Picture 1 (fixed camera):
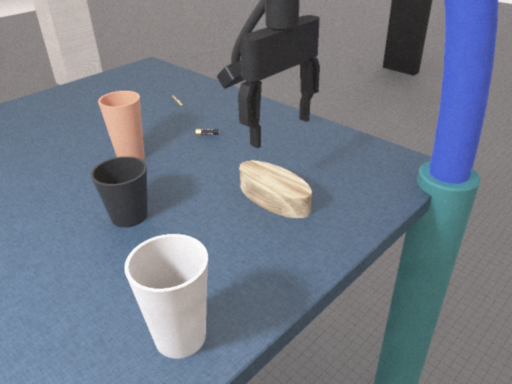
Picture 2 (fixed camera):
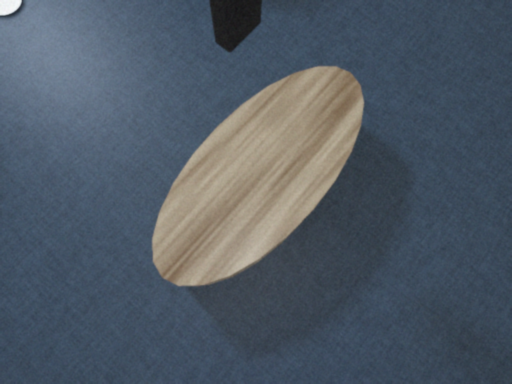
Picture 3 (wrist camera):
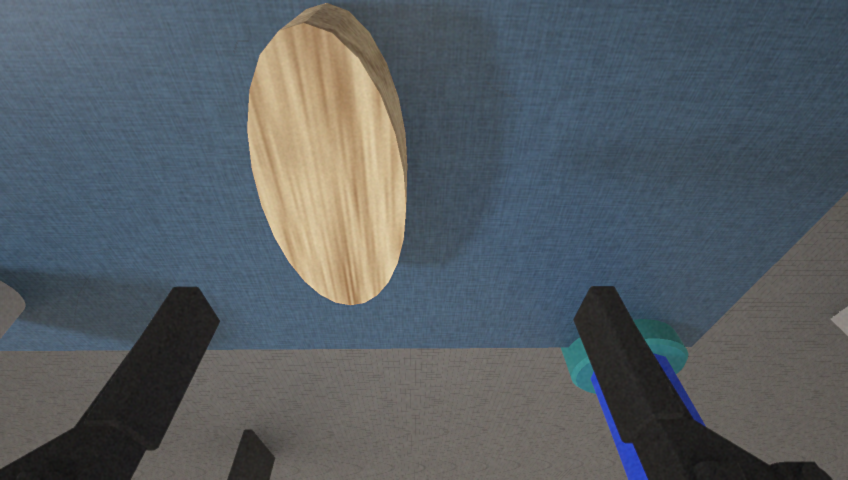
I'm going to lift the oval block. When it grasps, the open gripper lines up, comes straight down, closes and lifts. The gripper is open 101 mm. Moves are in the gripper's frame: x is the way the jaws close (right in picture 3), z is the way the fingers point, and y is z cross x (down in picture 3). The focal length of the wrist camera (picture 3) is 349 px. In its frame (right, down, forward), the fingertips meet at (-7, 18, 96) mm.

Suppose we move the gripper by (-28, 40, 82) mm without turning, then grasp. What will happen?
It's held firmly, and lifts cleanly.

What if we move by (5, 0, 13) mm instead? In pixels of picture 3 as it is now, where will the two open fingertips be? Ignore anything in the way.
(247, 268) and (580, 268)

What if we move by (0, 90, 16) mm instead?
(299, 393) and (509, 391)

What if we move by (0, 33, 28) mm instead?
(275, 298) and (528, 297)
